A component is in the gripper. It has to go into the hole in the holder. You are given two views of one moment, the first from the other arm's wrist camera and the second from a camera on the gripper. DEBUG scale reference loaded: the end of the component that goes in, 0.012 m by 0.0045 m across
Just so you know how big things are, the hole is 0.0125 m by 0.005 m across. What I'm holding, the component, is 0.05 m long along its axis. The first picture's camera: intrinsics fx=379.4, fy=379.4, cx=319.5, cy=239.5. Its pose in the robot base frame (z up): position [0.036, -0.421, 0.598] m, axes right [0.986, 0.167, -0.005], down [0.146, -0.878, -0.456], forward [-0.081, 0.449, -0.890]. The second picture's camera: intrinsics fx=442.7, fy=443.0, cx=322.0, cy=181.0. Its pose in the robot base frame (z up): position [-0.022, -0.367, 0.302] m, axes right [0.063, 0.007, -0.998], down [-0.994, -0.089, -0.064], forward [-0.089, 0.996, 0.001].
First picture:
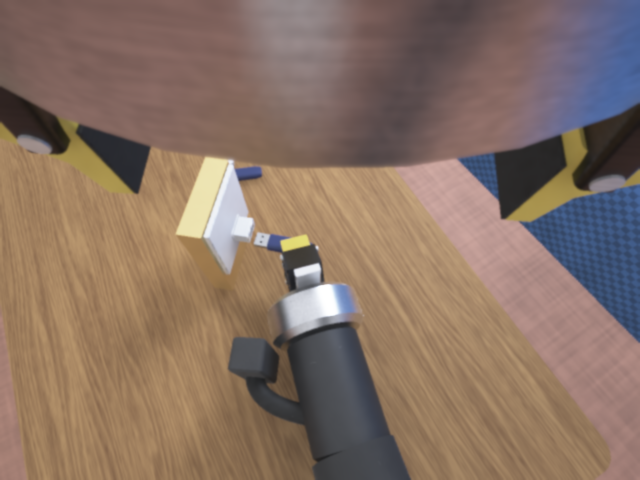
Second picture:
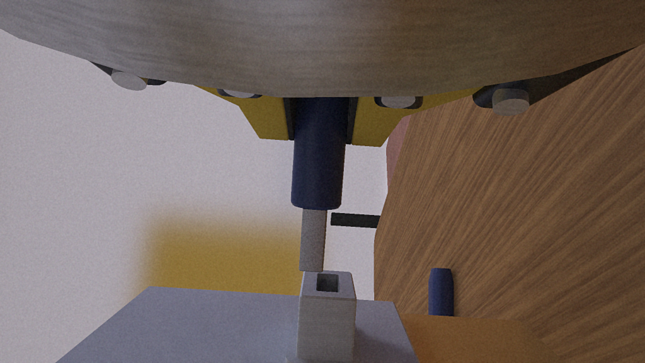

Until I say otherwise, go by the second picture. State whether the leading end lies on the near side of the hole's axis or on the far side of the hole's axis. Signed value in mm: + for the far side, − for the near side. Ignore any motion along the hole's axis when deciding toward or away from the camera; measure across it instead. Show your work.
The second picture: leading end at x=312, y=262, hole at x=328, y=282
The first picture: leading end at x=255, y=239, hole at x=251, y=230
Let g be the gap along the axis, d the offset away from the second picture's camera, and s the offset to the right in the second picture
s ≈ -3.5 mm
In the second picture it looks 3.7 mm out along the axis: 0.95 g + 0.31 d + 0.01 s = 3.7
In the first picture it looks 6.9 mm across the axis (down is positive): -0.89 d + 0.46 s = 6.9
Solving: g = 7.1 mm, d = -9.6 mm
Answer: -9.6
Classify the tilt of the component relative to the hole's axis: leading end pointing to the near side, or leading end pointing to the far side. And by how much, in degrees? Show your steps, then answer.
If it were straight, the component would be seen about 75° from end-on
It's seen about 72° from end-on
Its tail end leans 75 - 72 = 3° to the near side, so its leading end points to the far side
Answer: 3 degrees to the far side
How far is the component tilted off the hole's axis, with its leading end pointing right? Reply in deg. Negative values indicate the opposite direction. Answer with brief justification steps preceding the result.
Leading end at x=312, y=262
30 mm back along its center line: x=322, y=108
If it were straight, that would be at x=322, y=109
The difference has a component of 0.9 px right
At about 5.25 px/mm, that's 0.9 / 5.25 = 0.2 mm
Its tail end leans asin(0.2 / 30) = 0° that way
Answer: 0
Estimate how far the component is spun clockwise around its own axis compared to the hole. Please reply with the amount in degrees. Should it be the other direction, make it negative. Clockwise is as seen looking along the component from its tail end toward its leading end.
+1
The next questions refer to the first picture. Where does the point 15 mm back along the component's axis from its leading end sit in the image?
x=272, y=242
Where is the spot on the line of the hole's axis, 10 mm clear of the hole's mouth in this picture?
x=262, y=232
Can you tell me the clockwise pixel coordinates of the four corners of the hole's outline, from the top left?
x=252, y=223, x=253, y=226, x=250, y=238, x=249, y=235
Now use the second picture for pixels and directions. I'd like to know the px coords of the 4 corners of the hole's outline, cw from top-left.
x=317, y=273, x=338, y=274, x=340, y=292, x=316, y=291
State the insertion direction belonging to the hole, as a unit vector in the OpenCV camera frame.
[-0.06, 0.99, 0.09]
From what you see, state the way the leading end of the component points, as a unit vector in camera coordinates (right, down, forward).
[-0.07, 0.99, 0.14]
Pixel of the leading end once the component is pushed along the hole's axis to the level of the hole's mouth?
x=310, y=296
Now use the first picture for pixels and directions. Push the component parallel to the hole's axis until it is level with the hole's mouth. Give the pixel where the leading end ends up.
x=248, y=238
